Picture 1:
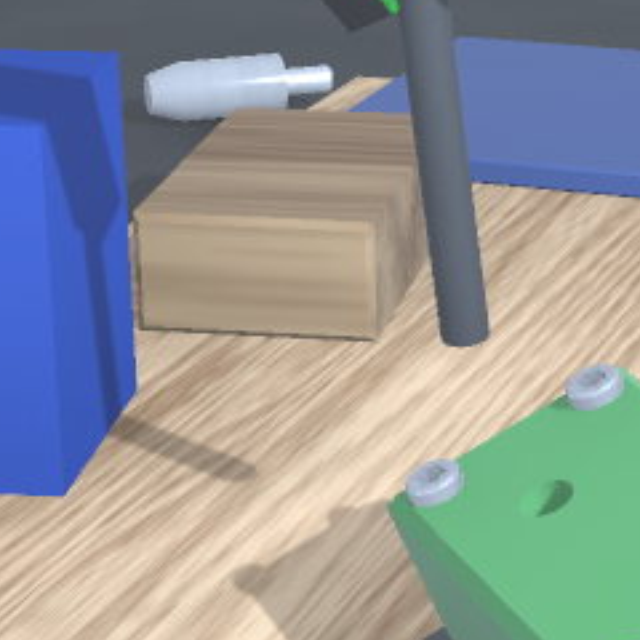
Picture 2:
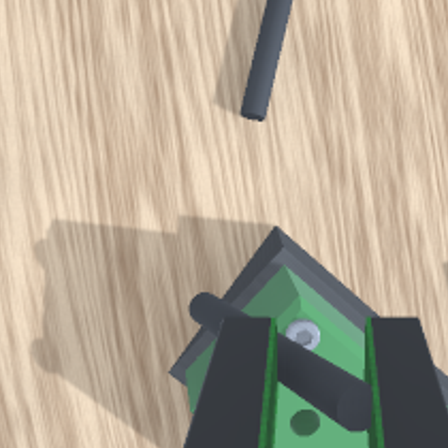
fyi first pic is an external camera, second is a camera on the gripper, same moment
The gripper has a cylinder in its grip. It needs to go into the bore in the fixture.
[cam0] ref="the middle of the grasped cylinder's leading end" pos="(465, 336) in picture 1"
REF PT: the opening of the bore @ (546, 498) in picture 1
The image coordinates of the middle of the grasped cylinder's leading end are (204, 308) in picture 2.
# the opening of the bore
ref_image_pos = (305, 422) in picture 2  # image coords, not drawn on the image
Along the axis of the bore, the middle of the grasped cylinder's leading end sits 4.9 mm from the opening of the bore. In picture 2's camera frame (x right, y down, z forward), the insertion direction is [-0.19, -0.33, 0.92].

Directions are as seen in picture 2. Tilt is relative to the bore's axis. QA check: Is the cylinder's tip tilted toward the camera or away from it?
The tip is tilted 5.3° away from the camera.
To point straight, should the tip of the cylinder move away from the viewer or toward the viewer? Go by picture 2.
toward
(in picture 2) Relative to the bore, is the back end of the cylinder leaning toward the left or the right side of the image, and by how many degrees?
Toward the right side, 14.4 degrees
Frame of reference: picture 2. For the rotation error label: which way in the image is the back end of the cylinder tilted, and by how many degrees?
Right, 14.4°
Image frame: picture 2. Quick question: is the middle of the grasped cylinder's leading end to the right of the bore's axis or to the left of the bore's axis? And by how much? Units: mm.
12.5 mm left
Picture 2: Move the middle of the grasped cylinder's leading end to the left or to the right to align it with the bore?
right
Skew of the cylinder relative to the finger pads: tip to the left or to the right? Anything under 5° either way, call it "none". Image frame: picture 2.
left
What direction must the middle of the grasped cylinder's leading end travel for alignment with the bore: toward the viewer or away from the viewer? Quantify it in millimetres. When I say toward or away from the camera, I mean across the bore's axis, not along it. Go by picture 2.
32.8 mm away
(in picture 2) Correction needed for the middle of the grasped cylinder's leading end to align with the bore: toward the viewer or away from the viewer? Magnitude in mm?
32.8 mm away
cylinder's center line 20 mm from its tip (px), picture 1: (446, 188)
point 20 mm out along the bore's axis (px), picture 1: (481, 354)
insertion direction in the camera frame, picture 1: [0.37, 0.83, 0.43]
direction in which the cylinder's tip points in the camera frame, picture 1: [0.11, 0.91, 0.41]
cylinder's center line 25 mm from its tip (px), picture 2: (247, 335)
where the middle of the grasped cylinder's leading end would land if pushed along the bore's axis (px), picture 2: (202, 299)
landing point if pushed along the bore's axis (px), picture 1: (479, 367)
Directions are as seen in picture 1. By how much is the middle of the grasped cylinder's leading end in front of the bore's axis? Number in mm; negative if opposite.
-35.1
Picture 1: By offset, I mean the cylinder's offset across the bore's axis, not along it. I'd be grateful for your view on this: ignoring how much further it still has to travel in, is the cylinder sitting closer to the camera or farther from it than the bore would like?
farther
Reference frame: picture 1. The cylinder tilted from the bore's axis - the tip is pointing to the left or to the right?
left
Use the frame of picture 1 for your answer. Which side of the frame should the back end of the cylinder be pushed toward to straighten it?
Left
